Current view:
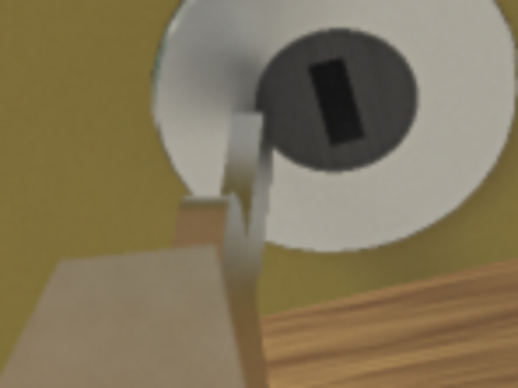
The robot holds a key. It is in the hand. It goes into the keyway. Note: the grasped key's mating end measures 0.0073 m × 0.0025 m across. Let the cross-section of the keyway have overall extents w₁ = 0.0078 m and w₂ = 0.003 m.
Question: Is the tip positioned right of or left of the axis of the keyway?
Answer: Left

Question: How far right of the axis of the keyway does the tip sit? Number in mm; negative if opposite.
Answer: -6.7

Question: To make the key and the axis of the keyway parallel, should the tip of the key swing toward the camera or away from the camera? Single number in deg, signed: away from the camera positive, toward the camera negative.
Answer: 5

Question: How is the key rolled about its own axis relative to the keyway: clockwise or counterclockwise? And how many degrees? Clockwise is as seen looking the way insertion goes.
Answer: 9° clockwise

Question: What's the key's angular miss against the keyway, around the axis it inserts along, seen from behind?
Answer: 9 degrees clockwise

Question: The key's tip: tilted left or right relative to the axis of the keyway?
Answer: Right

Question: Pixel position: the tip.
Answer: [256, 128]

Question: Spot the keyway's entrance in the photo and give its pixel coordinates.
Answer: [336, 102]

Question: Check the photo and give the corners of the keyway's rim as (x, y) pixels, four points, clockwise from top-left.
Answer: [307, 65], [343, 56], [365, 137], [330, 146]

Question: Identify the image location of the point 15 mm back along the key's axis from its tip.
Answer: [240, 248]

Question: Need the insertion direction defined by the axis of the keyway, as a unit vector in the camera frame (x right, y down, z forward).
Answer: [-0.05, -0.69, 0.73]

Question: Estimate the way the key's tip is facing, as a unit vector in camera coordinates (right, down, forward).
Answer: [0.06, -0.75, 0.66]

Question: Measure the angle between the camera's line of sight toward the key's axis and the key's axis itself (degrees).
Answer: 37

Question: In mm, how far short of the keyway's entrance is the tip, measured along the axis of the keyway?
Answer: 1.4 mm

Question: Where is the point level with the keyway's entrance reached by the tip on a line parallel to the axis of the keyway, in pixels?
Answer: [255, 119]

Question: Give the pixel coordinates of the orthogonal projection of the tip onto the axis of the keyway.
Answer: [337, 111]
